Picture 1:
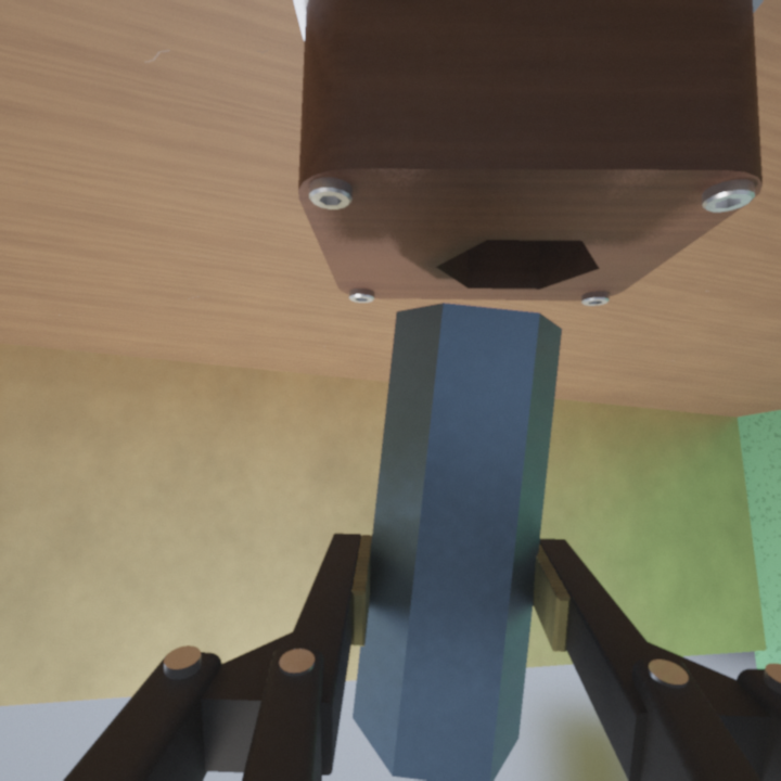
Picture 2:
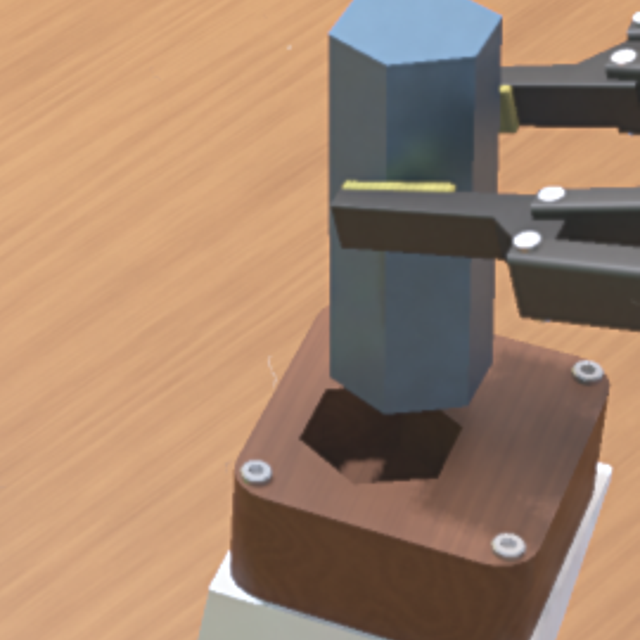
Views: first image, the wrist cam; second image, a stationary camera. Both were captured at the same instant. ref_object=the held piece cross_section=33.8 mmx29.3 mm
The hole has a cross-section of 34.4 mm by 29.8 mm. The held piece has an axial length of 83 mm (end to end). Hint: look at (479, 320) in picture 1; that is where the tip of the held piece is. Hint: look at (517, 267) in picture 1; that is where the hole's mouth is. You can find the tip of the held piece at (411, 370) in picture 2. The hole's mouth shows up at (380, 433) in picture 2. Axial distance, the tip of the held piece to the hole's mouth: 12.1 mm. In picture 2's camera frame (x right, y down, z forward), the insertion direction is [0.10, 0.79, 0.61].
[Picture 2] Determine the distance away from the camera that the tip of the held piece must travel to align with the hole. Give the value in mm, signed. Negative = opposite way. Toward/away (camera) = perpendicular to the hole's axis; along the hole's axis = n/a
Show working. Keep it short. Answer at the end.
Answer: Picture 2: tip at (411, 370), hole at (380, 433)
Picture 1: tip at (479, 320), hole at (517, 267)
Let g be the gap along the axis, d the offset away from picture 2's camera, and s the offset to the right in picture 2
s ≈ 5.0 mm
In picture 2 it looks 13.9 mm out along the axis: 0.74 g + 0.68 d = 13.9
In picture 1 it looks -7.6 mm across the axis (right is positive): -1.0 d - 0.04 s = -7.6
Solving: g = 12.0 mm, d = 7.4 mm
So: -7.4
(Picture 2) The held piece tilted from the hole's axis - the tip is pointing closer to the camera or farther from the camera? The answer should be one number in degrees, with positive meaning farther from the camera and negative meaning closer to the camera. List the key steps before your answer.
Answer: If it were straight, the held piece would be seen about 49° from end-on
It's seen about 55° from end-on
Its back end leans 55 - 49 = 6° farther from the camera, so its tip points closer to the camera
So: -6
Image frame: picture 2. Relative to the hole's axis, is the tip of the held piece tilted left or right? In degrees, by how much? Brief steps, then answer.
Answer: Tip at (411, 370)
50 mm back along its center line: (413, 167)
If it were straight, that would be at (429, 184)
The difference has a component of 17.0 px left
At about 5.16 px/mm, that's 17.0 / 5.16 = 3.3 mm
Its back end leans asin(3.3 / 50) = 4° that way, so its tip points right
So: 4° right
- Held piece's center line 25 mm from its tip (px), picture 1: (465, 442)
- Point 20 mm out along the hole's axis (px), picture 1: (517, 361)
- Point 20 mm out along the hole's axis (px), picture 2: (387, 362)
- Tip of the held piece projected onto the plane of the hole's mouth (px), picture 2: (406, 412)
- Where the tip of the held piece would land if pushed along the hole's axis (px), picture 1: (479, 262)
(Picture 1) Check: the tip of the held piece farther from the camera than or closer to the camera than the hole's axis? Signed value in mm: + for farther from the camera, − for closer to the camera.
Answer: -4.4
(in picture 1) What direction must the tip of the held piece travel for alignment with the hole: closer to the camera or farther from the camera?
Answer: Farther
